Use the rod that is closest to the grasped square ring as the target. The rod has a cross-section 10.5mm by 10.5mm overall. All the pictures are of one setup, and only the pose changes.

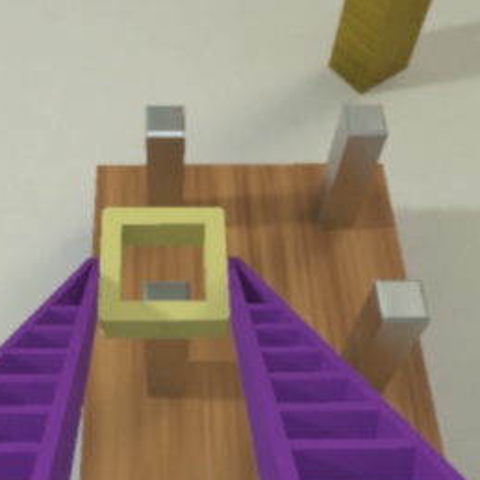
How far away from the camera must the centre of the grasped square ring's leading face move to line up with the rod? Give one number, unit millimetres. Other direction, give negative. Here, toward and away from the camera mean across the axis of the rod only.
-2
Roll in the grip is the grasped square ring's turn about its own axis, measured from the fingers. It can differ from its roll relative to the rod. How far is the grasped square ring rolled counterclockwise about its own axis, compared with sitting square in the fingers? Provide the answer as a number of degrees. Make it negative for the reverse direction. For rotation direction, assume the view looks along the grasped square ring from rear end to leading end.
0

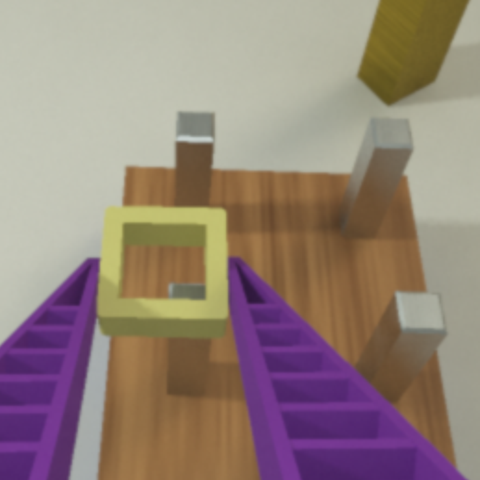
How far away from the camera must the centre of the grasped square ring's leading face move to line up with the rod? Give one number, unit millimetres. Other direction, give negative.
0
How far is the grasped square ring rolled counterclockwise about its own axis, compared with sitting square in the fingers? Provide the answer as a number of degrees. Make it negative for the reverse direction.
-2

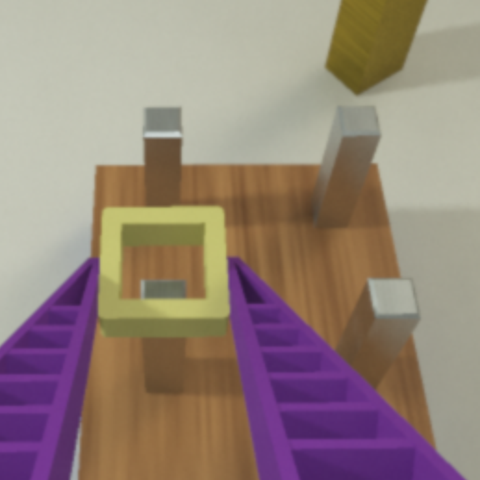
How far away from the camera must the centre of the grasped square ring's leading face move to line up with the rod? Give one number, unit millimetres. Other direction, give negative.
0
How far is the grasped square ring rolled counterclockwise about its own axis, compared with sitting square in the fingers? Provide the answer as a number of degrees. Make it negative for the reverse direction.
0

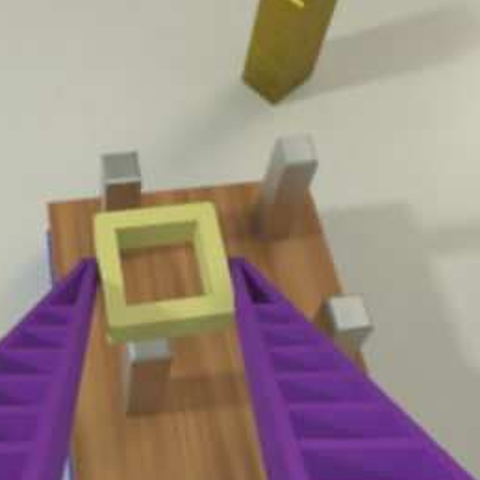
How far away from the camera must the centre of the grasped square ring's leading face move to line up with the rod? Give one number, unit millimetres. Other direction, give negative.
-2
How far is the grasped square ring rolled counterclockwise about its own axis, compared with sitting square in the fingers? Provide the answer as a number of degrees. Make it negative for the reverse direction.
+9
